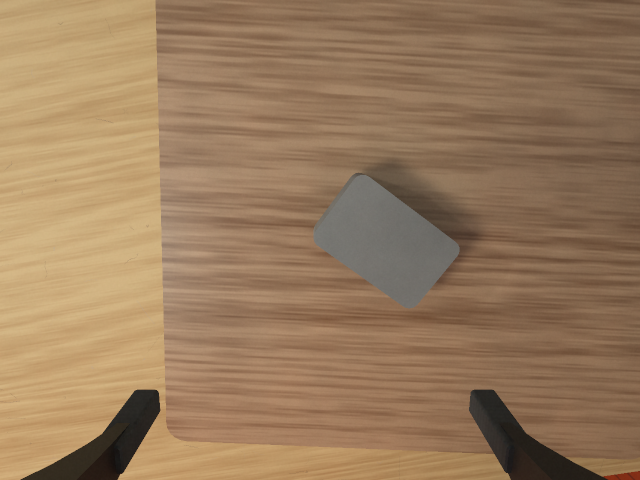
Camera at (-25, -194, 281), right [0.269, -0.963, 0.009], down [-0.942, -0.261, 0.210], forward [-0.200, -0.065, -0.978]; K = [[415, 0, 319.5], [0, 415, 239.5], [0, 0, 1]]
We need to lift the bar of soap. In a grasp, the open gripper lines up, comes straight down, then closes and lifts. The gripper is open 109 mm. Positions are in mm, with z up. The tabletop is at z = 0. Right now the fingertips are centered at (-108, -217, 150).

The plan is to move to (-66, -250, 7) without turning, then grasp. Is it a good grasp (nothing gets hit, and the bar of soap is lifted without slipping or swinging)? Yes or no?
Yes

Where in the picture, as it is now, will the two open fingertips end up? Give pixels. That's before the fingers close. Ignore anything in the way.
(299, 234) and (460, 234)

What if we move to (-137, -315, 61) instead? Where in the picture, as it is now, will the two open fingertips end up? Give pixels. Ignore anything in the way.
(371, 394) and (554, 394)

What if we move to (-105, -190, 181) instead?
(23, 436) and (422, 435)

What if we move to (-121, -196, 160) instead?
(80, 438) and (408, 438)
